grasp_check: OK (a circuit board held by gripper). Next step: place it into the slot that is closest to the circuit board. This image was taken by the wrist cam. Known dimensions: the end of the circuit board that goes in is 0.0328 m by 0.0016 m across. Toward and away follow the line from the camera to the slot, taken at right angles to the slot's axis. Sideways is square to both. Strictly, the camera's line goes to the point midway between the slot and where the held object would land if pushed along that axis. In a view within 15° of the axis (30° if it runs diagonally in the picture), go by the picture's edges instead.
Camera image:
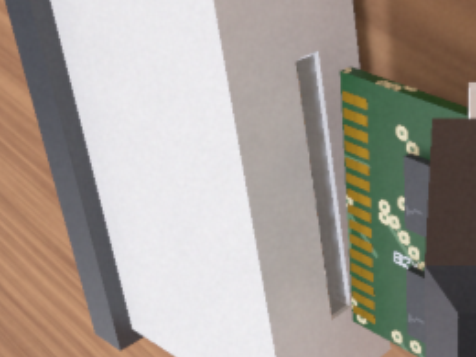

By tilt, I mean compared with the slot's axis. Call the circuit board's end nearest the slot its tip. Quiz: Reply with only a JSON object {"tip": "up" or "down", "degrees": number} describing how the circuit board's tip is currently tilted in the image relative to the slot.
{"tip": "up", "degrees": 2}
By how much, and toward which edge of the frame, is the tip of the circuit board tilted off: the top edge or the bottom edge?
2° toward the top edge
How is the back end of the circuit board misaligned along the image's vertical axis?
Tilted down
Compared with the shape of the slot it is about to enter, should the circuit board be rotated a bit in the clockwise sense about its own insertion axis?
No
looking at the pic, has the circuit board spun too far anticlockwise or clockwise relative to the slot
clockwise
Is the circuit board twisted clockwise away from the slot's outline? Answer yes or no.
Yes
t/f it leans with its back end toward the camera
false
